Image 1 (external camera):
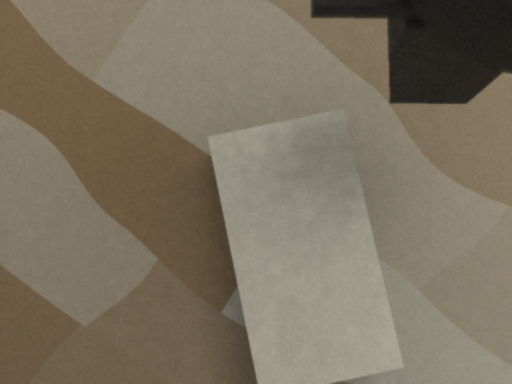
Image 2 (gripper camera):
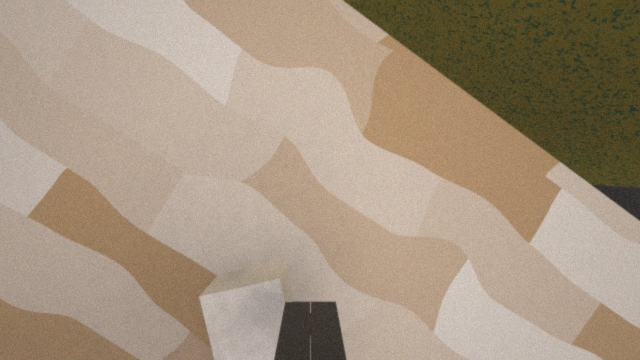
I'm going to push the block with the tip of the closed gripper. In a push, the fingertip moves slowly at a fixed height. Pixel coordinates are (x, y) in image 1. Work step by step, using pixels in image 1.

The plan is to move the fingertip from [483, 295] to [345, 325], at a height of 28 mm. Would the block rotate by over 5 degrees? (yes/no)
Center of mass: [300, 251]
Looking along the push, its line passes 34 mm left of the center of mass.
Pushing on the left turns it clockwise.
Answer: yes
